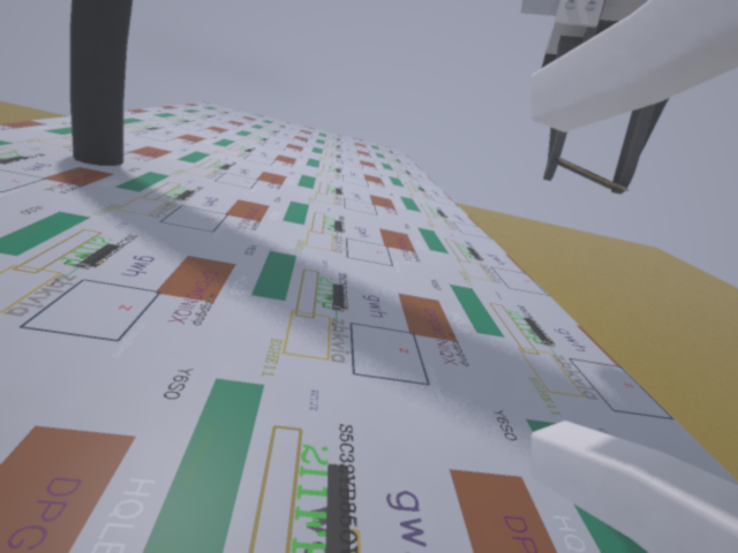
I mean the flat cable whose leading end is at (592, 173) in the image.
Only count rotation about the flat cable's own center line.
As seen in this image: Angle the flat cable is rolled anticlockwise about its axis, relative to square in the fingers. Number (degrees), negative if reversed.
-15

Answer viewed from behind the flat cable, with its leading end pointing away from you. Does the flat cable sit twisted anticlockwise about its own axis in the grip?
Yes
